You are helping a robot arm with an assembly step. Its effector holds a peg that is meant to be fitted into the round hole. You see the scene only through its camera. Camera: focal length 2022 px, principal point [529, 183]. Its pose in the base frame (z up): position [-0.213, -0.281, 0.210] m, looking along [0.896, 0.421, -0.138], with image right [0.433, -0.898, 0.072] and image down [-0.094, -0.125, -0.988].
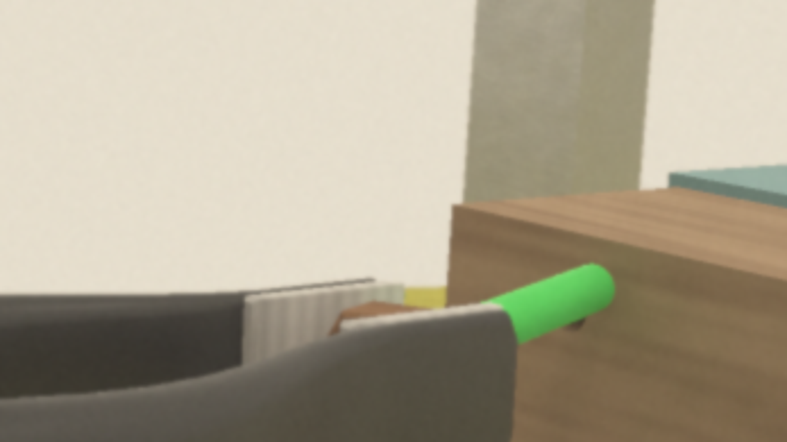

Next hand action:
Swing the peg's tail end 6° toward the top of the picture and 19° further from the camera, pivoting on its tip. Shift the peg 2.4 mm toward the bottom of the picture and 6.2 mm further from the camera. Then guide it straight in.

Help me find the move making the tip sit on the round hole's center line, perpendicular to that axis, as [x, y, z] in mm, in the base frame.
[1.7, 5.0, -4.0]

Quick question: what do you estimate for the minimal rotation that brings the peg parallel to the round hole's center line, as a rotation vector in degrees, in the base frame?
[0, 1, -20]

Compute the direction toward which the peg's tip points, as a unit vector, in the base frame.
[1.00, 0.02, 0.01]

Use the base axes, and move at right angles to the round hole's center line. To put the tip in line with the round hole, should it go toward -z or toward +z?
-z
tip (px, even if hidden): [593, 287]
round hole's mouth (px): [569, 308]
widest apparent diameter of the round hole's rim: 49 px
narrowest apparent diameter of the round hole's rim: 35 px
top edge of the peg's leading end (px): [590, 267]
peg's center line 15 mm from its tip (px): [548, 305]
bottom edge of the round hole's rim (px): [572, 332]
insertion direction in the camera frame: [0.70, -0.05, 0.71]
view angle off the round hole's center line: 44°
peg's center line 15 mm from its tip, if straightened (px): [516, 297]
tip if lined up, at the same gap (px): [563, 308]
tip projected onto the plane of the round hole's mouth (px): [599, 286]
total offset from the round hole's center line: 6.7 mm
